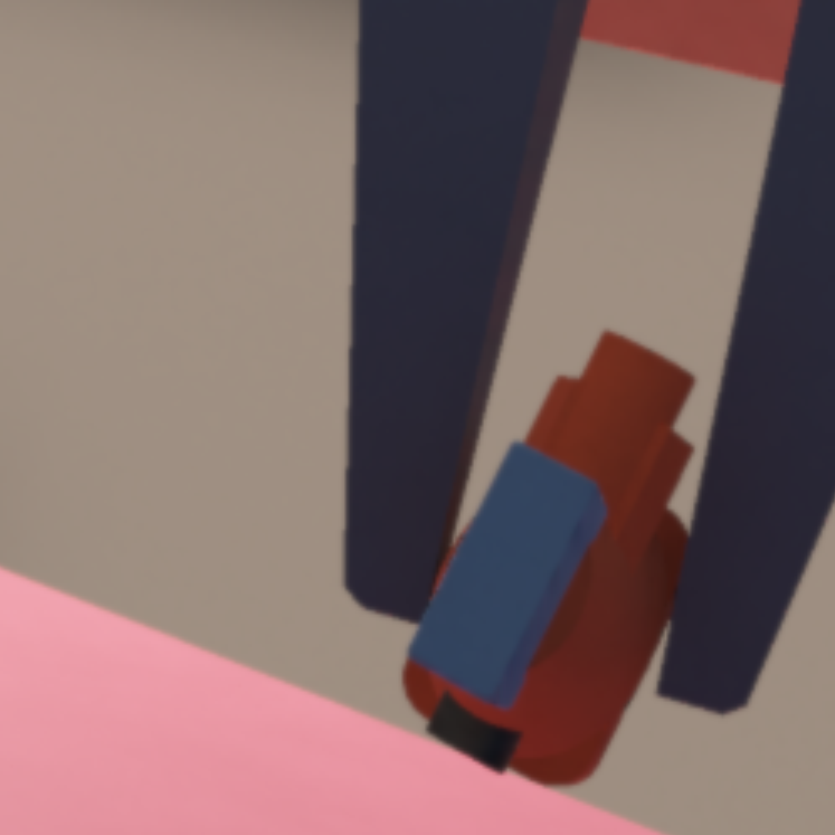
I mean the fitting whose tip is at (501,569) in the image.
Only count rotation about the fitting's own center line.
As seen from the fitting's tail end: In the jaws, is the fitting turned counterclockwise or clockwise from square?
counterclockwise
